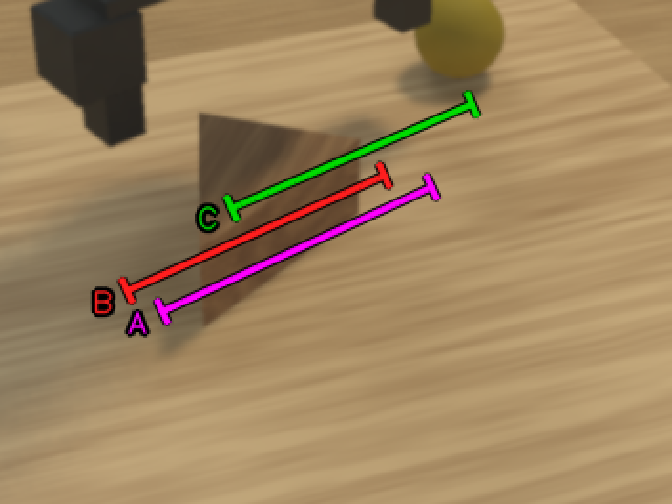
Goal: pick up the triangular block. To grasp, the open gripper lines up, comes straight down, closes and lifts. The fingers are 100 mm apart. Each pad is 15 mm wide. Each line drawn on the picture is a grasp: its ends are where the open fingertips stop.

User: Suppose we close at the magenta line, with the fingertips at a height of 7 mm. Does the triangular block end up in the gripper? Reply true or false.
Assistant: true
